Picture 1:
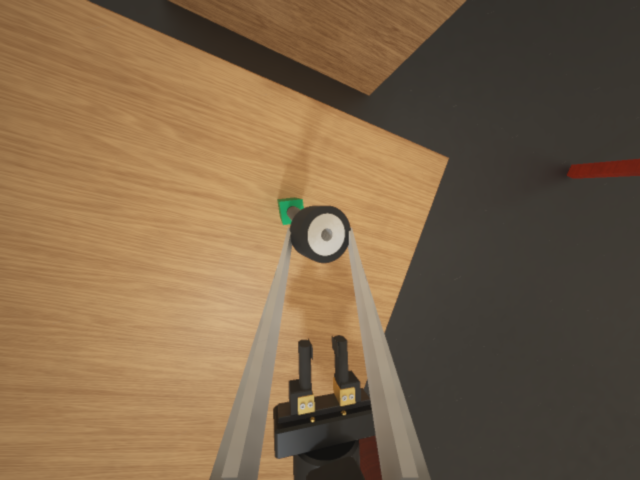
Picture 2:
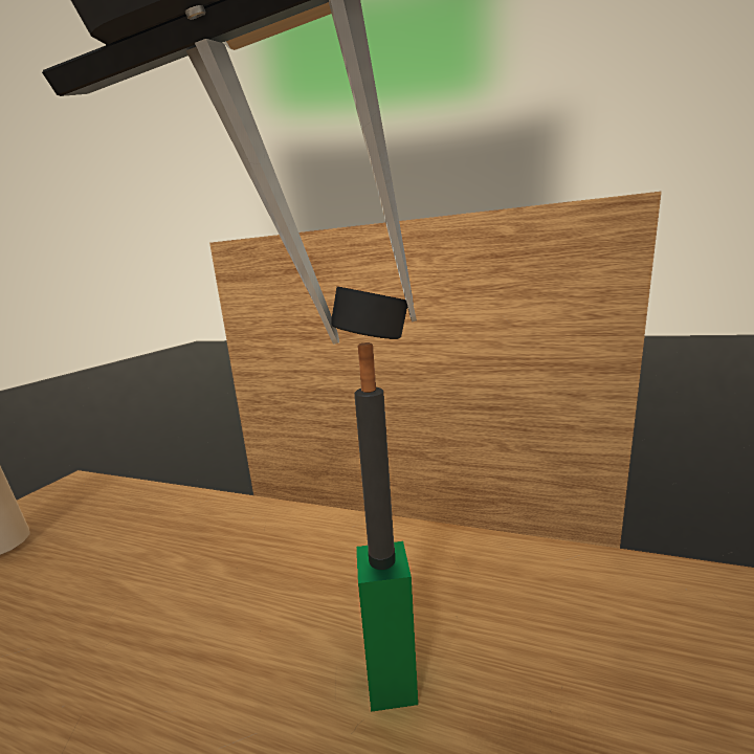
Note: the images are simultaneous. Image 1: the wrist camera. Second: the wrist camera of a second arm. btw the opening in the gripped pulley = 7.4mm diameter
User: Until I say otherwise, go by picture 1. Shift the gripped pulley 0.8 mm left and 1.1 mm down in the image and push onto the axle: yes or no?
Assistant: No. That move goes the wrong way. Tilt the gripped pulley's back end 15° left and 4° down in the image, pivoting on its leading end. Move the gripped pulley 0.8 mm left and 1.1 mm up in the image. Then guide it straight on.
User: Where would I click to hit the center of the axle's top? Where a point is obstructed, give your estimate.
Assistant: (310, 228)
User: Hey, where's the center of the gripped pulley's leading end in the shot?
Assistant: (313, 231)
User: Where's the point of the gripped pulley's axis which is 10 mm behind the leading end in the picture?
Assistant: (320, 233)
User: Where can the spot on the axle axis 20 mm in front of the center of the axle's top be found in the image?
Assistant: (316, 234)
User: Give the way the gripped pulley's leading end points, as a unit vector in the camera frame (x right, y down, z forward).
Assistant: [-0.46, -0.13, 0.88]
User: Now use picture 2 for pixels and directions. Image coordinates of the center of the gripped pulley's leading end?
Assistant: (365, 331)
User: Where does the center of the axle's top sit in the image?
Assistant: (365, 343)
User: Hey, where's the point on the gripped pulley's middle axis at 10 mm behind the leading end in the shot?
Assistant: (369, 309)
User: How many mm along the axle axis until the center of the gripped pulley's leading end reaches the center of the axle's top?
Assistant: 5.6 mm
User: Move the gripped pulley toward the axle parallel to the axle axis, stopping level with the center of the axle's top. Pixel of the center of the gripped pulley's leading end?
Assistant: (366, 344)
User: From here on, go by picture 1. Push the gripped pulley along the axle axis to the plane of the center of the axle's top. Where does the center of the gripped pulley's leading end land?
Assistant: (311, 230)
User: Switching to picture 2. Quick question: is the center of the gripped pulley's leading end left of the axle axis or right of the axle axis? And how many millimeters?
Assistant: 0.7 mm right
